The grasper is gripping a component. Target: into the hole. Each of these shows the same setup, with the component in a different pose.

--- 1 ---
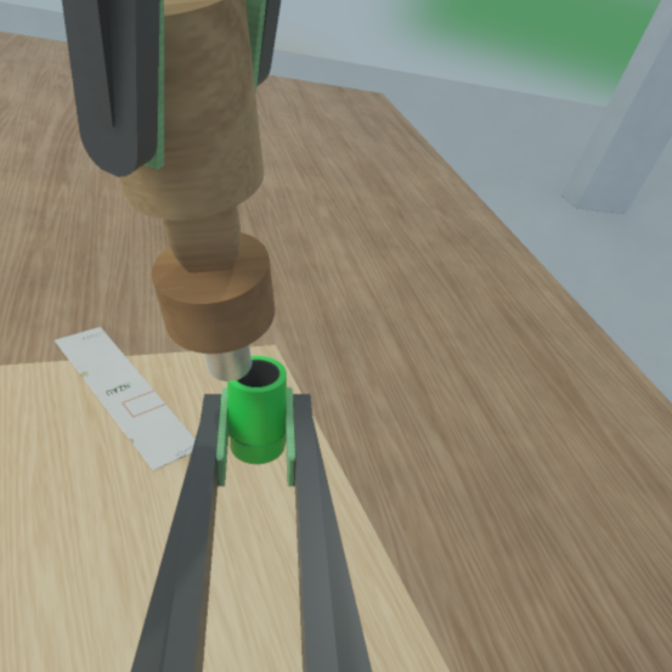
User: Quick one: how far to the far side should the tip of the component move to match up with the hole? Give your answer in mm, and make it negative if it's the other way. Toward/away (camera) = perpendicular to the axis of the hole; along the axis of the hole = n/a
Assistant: 7.5
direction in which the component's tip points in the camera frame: [0.09, 0.74, 0.66]

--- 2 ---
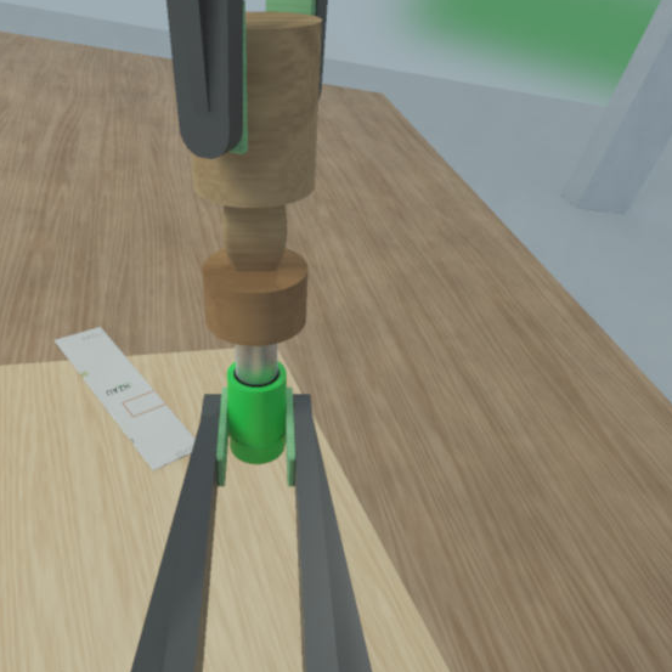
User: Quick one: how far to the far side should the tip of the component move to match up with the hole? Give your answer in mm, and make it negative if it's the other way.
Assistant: 0.0
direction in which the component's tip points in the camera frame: [0.00, 0.86, 0.52]

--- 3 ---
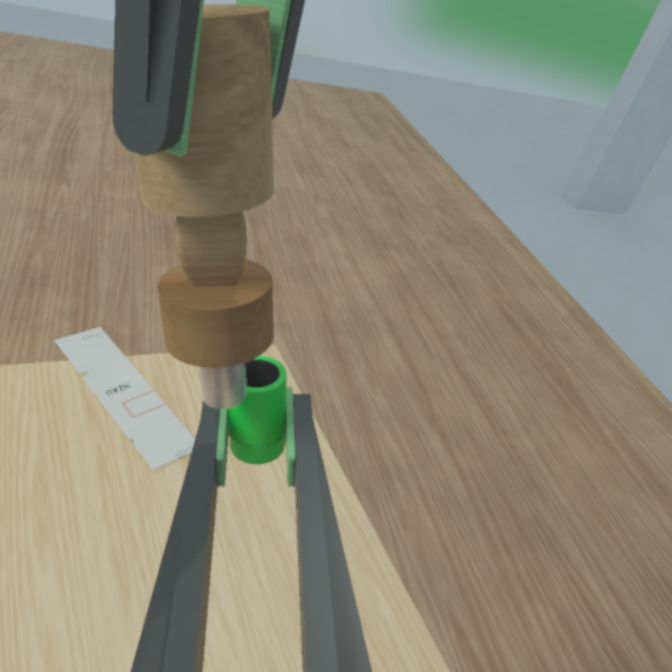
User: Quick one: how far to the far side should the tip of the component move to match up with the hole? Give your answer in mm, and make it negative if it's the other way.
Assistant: 11.2
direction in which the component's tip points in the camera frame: [0.03, 0.87, 0.50]

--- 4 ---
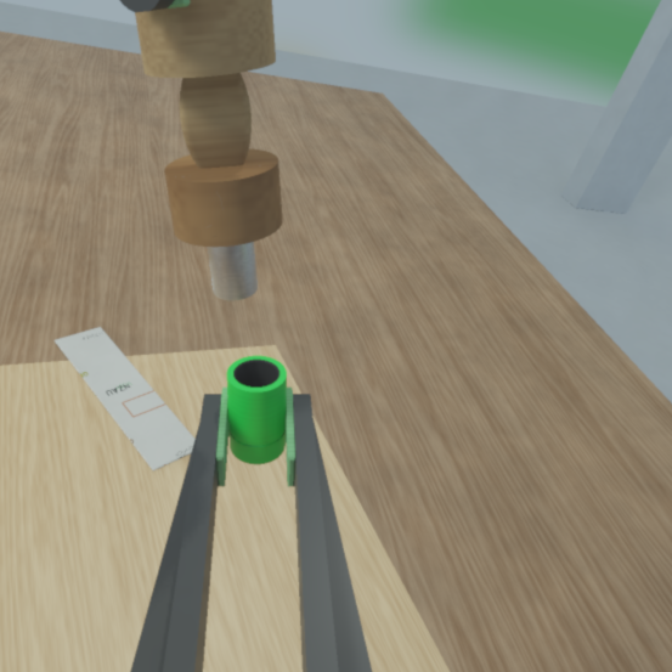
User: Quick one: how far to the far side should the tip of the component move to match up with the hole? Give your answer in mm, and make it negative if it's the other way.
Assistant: -0.7
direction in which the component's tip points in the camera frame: [0.07, 0.87, 0.48]

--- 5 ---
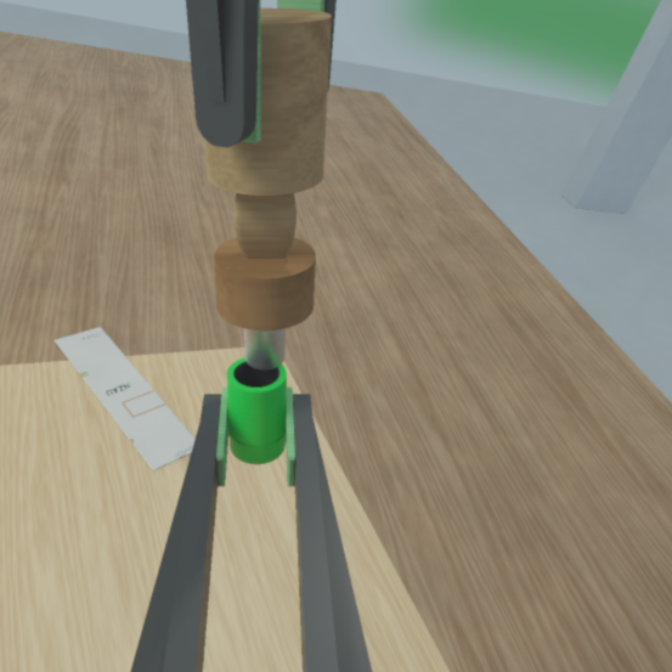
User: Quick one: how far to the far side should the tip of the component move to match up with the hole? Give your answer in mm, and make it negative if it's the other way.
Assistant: -5.8
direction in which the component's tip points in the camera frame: [0.00, 0.86, 0.51]

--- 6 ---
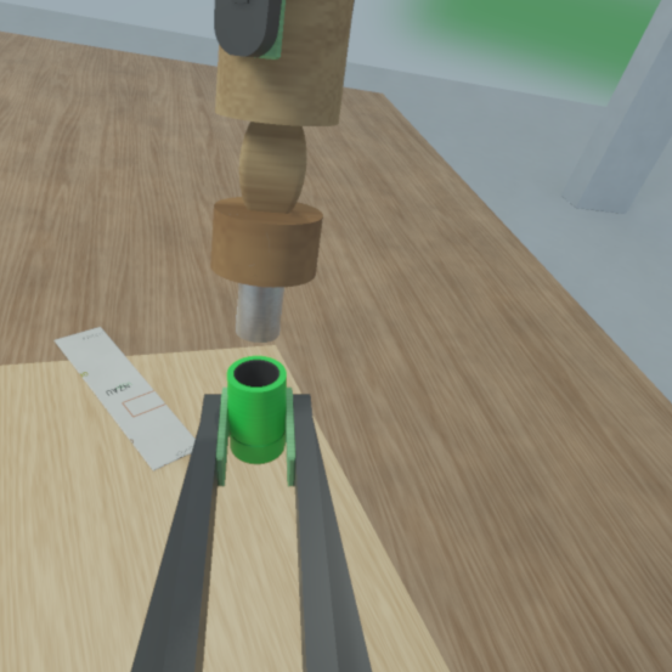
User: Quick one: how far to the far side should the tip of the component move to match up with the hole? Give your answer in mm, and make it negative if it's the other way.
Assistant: 2.6
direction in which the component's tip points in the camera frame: [-0.09, 0.92, 0.38]

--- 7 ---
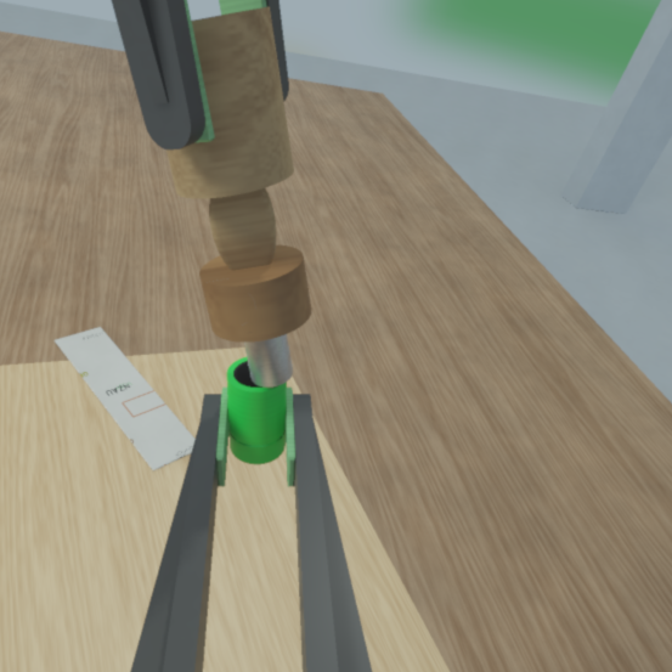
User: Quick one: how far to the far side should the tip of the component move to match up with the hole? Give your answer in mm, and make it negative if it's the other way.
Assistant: 2.6
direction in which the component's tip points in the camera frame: [0.17, 0.89, 0.41]
